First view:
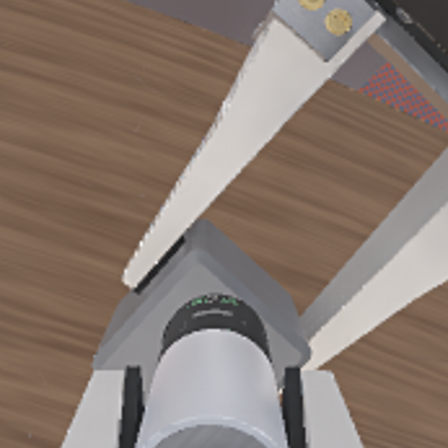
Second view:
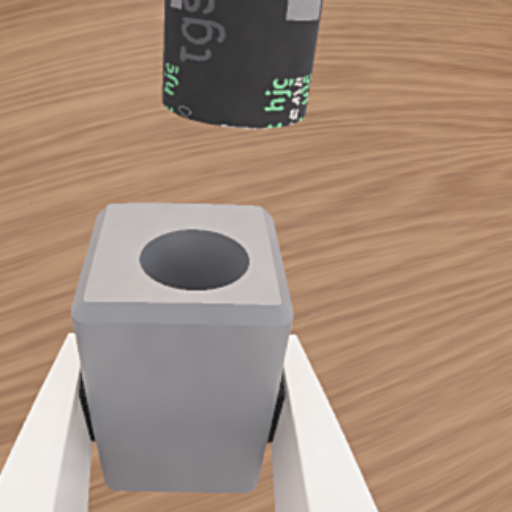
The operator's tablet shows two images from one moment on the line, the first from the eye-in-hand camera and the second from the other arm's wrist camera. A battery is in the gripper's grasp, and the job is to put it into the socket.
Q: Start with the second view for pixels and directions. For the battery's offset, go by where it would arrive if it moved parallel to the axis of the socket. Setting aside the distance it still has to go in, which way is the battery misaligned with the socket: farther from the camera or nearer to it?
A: Nearer

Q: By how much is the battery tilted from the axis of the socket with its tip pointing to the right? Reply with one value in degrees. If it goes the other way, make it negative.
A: -1
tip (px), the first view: [215, 343]
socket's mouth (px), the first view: [205, 344]
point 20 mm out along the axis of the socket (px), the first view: [204, 373]
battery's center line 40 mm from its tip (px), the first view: [213, 419]
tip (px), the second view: [234, 105]
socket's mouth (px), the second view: [194, 257]
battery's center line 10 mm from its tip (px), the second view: [240, 32]
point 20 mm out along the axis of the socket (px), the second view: [197, 149]
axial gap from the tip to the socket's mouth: 30 mm
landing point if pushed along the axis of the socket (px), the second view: [221, 285]
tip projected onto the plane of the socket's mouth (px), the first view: [215, 305]

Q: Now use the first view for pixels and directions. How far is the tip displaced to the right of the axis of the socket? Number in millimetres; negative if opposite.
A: 2
